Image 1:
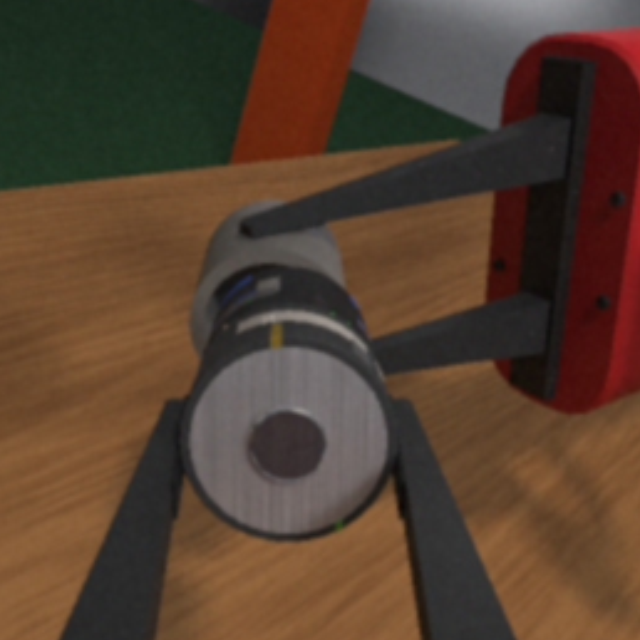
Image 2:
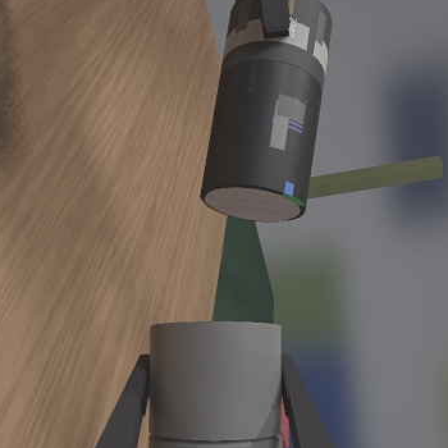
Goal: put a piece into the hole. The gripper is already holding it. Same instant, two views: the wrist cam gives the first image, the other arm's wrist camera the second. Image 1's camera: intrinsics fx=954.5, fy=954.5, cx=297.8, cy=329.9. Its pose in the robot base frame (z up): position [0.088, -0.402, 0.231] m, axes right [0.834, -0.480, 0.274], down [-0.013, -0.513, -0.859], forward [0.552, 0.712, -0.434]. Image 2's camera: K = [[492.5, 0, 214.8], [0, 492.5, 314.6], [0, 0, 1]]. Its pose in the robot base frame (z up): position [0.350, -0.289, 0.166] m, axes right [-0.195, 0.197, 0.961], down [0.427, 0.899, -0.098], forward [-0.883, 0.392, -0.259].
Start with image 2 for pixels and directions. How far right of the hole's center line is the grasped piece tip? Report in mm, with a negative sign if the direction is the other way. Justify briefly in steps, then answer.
Tip at (252, 205), hole at (215, 326)
Gap along the axis ≈ 37.2 mm
Pushed straight in, it lands at (252, 325)
Its miss has a component of 37.6 px right
Scale that way ≈ 3.24 px/mm
Offset = 37.6 / 3.24 = 11.6 mm
Answer: 11.6
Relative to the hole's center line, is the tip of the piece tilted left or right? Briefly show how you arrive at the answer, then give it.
Tip at (252, 205)
50 mm back along its center line: (275, 55)
If it were straight, that would be at (250, 53)
The difference has a component of 24.4 px right
At about 3.13 px/mm, that's 24.4 / 3.13 = 7.8 mm
Its rear end leans asin(7.8 / 50) = 9° that way, so its tip points left
Answer: left
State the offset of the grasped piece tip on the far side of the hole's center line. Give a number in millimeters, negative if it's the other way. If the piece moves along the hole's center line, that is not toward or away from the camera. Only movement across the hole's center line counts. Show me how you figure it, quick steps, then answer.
Image 2: tip at (252, 205), hole at (215, 326)
Image 1: tip at (289, 342), hole at (269, 325)
Let g be the gap along the axis, d the offset away from image 2's camera, and s the offset to the right in image 2
s ≈ 11.6 mm
In image 2 it looks 37.5 mm out along the axis: 1.0 g - 0.07 d = 37.5
In image 1 it looks 4.4 mm across the axis (right is positive): -1.0 d - 0.02 s = 4.4
Solving: g = 37.2 mm, d = -4.6 mm
Answer: -4.6
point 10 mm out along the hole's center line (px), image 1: (268, 341)
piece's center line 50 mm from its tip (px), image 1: (288, 418)
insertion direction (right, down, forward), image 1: [-0.01, -0.38, 0.92]
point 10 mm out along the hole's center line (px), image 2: (215, 295)
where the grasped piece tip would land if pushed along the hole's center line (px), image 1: (289, 283)
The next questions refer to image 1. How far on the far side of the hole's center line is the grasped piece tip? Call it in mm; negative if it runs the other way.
-11.6
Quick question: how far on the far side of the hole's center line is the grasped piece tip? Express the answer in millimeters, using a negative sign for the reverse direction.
-11.6
